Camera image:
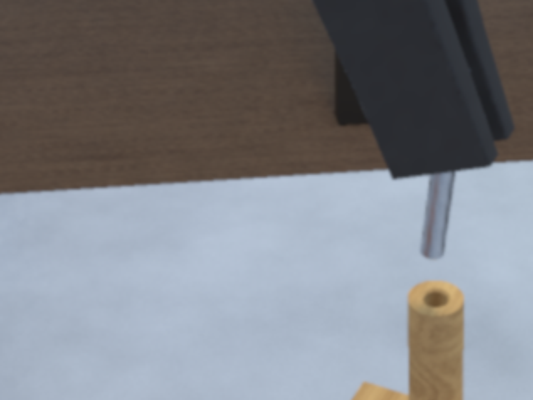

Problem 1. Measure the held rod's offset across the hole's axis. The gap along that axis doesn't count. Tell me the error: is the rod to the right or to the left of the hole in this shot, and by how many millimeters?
To the left, 0.9 millimeters
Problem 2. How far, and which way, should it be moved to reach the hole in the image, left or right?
0.9 mm right
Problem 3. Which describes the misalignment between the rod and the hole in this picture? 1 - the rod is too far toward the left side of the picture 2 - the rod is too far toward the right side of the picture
1
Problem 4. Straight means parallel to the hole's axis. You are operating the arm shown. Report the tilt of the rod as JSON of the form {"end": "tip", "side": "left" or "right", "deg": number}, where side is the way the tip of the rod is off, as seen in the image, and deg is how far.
{"end": "tip", "side": "left", "deg": 7}
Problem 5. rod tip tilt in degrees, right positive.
-7
